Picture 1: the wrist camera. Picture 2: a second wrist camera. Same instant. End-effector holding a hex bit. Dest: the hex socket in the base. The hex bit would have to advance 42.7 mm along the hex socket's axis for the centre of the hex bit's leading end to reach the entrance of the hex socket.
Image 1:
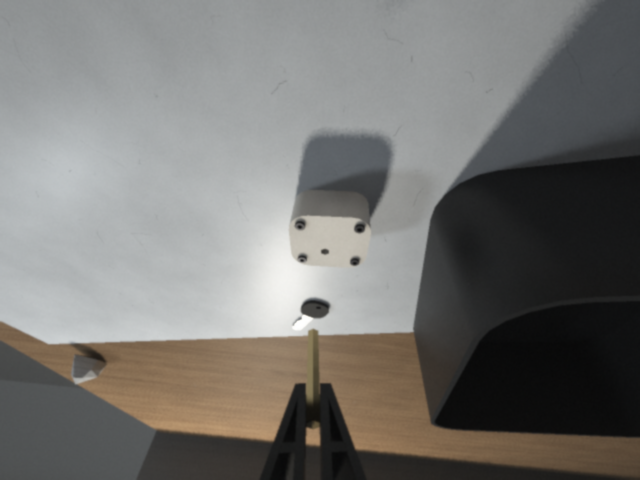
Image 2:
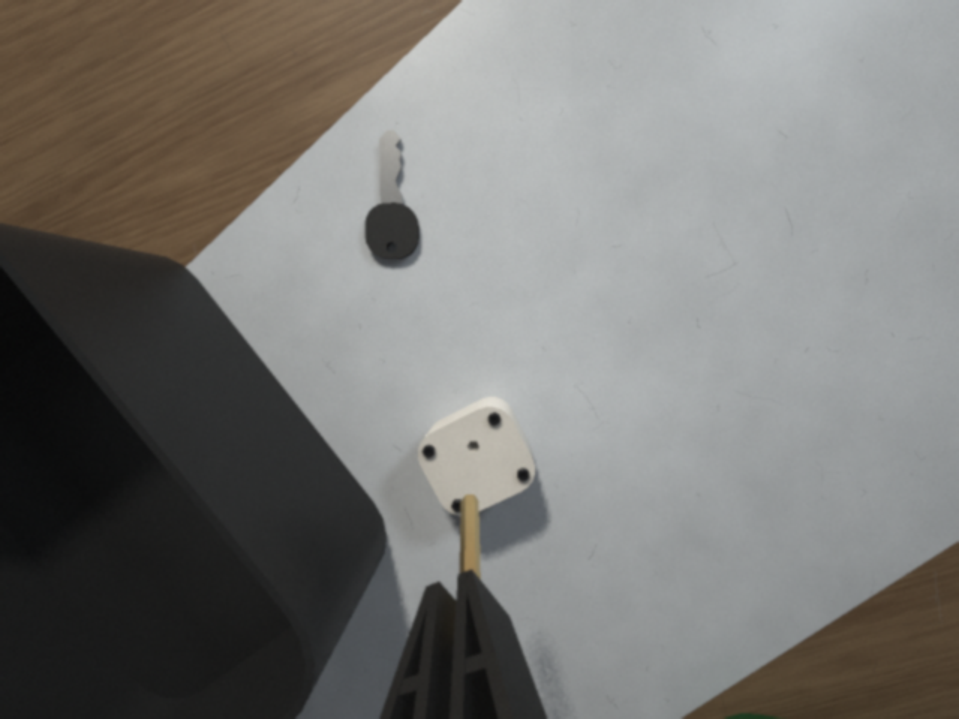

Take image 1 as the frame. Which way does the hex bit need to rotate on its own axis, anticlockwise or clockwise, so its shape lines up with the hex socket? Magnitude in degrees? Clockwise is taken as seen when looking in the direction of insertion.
Unclear from this view: probably between 5 degrees clockwise and 25 degrees anticlockwise. A closer look or another angle would help.
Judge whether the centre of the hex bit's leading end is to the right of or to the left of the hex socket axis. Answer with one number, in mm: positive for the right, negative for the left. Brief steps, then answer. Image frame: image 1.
Leading end at (313,332), hex socket at (325,251)
Gap along the axis ≈ 42.7 mm
Pushed straight in, it lands at (320,249)
Its miss has a component of 4.5 px to the left
Scale that way ≈ 2.05 px/mm
Offset = 4.5 / 2.05 = 2.2 mm
So: -2.2
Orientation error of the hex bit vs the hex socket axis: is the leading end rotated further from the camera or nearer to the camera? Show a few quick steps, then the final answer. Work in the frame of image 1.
If it were straight, the hex bit would be seen about 64° from end-on
It's seen about 44° from end-on
Its back end leans 64 - 44 = 20° nearer to the camera, so its leading end points further from the camera
So: further
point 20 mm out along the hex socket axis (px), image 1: (322,285)
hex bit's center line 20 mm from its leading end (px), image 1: (313,380)
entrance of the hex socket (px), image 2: (473,446)
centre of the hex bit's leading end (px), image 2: (469,499)
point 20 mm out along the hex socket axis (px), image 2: (468,466)
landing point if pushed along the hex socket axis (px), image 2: (480,447)
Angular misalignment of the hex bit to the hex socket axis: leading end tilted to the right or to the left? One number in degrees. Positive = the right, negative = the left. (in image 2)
-9
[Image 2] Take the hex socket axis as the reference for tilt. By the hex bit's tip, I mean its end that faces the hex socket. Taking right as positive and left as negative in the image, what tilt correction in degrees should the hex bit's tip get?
9°
